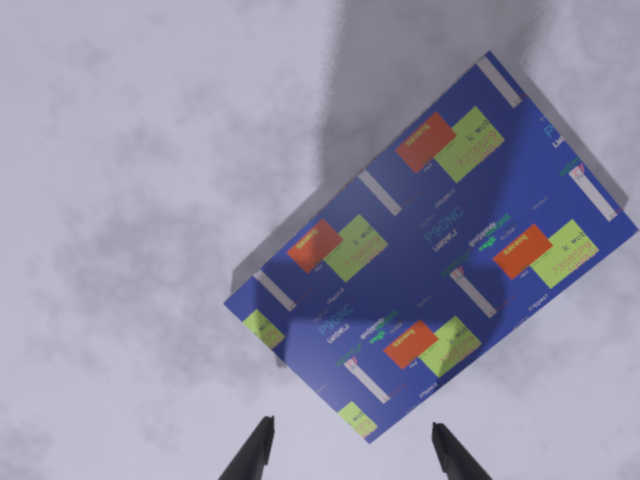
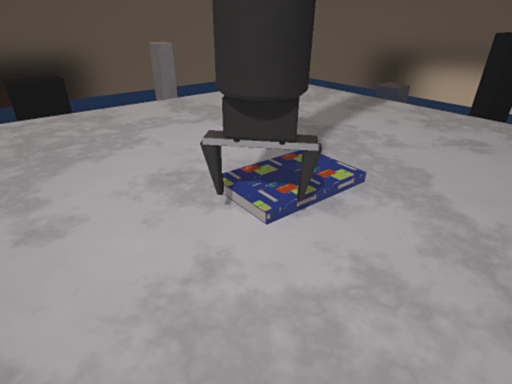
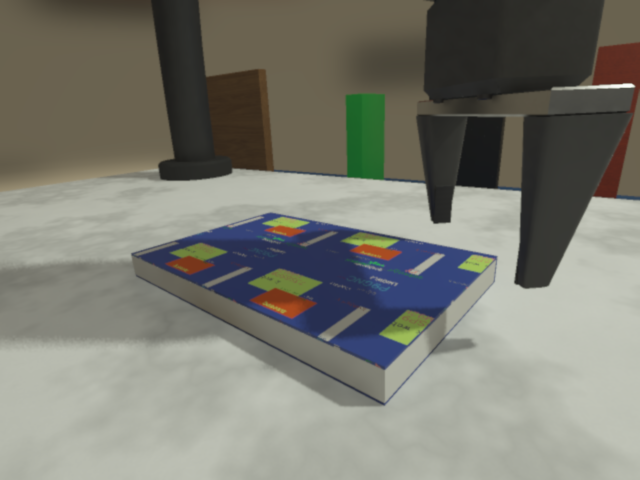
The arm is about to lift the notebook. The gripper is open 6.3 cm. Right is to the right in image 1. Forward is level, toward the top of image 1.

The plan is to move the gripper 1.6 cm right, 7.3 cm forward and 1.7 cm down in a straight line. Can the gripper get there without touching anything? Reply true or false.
false
